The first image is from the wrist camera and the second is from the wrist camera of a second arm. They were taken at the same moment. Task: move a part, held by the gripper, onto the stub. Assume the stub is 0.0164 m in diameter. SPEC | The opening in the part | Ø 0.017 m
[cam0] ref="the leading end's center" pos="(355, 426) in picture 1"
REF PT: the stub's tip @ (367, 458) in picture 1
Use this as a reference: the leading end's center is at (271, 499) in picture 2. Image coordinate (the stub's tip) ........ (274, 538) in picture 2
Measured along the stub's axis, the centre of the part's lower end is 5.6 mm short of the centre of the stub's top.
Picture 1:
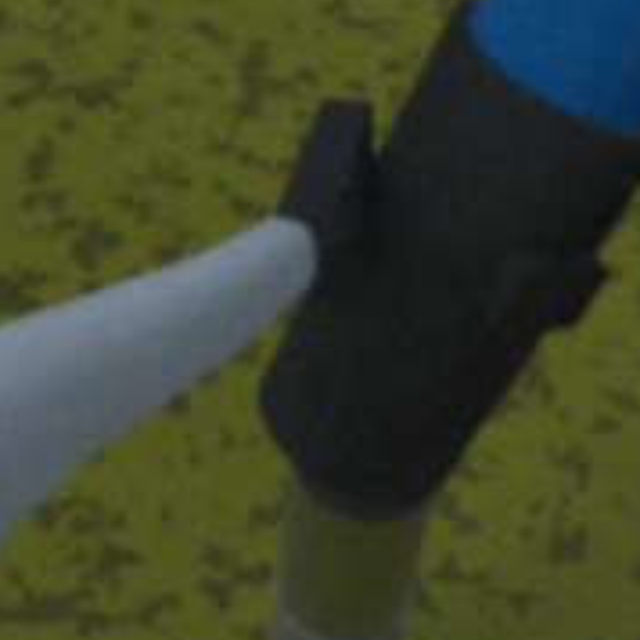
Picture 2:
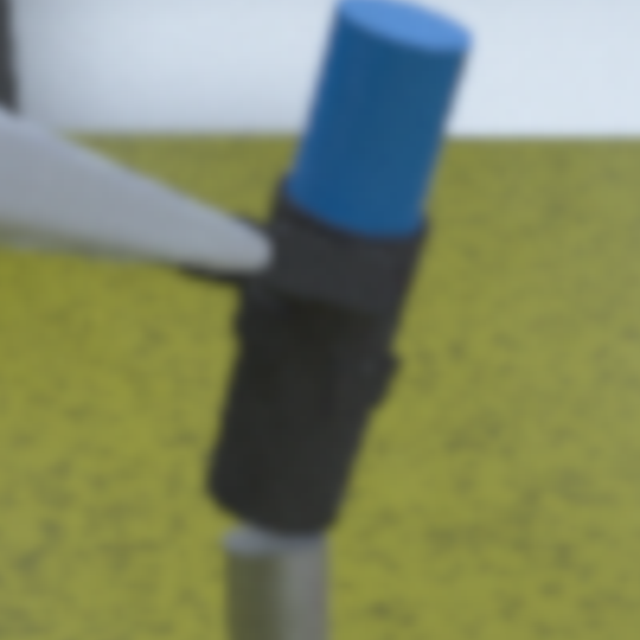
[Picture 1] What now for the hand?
Tilt the part's rear end 16 degrees to the left and 13 degrees toward the viewer, pivoting on its leading end. Move the part 1.9 mm to the right. Then slide it straight on.
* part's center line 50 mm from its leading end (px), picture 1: (583, 34)
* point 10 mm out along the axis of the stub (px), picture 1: (377, 405)
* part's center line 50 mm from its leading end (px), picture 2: (360, 180)
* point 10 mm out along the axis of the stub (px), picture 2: (273, 474)
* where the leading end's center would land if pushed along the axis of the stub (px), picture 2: (272, 535)
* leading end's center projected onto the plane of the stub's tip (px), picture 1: (350, 455)
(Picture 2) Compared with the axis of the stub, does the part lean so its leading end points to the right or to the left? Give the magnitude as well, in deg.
left, 15 degrees
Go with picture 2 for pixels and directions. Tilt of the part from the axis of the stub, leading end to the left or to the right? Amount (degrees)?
left, 15 degrees
